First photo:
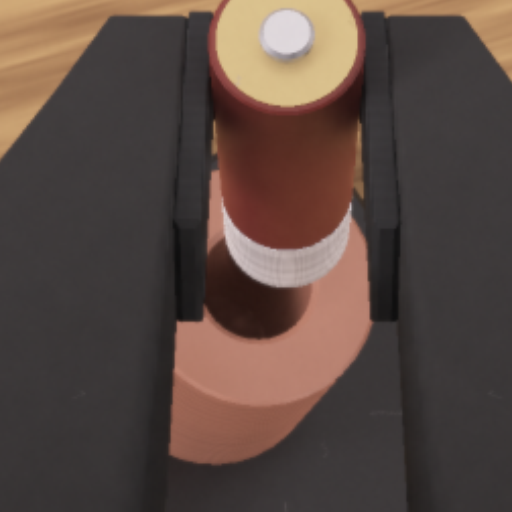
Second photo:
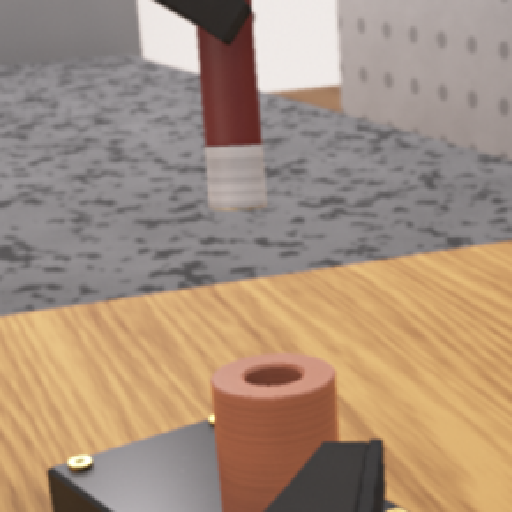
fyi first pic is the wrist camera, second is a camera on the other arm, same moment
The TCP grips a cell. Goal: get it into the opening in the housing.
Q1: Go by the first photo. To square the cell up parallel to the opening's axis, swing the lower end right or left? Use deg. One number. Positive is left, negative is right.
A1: +10
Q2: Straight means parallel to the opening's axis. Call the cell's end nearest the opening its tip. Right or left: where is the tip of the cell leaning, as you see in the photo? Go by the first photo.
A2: right
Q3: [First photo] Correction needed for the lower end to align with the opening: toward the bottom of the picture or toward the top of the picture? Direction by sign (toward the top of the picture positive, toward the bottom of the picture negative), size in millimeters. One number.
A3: +4.4
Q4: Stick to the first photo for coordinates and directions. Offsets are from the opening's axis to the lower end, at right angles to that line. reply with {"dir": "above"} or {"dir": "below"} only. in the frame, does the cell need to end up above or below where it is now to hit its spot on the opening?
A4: {"dir": "above"}
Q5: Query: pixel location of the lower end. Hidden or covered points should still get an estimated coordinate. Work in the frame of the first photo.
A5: (286, 228)
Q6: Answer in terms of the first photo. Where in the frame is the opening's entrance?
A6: (257, 281)
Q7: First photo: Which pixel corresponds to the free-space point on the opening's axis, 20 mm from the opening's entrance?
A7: (294, 223)
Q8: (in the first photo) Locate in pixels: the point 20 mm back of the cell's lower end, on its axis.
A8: (286, 153)
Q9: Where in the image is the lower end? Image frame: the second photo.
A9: (238, 208)
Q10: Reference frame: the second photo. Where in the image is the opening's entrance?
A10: (273, 374)
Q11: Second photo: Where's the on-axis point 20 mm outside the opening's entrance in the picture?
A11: (266, 276)
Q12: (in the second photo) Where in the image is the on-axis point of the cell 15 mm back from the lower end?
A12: (232, 126)
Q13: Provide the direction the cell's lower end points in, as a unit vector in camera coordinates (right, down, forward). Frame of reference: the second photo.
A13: [0.03, 0.98, 0.20]
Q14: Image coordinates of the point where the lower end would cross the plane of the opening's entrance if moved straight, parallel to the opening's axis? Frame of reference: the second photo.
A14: (251, 370)
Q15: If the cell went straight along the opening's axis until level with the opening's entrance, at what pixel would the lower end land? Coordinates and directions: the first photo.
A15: (226, 324)
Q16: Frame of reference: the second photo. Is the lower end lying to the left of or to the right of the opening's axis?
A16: left
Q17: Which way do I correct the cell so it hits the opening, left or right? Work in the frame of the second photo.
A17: right
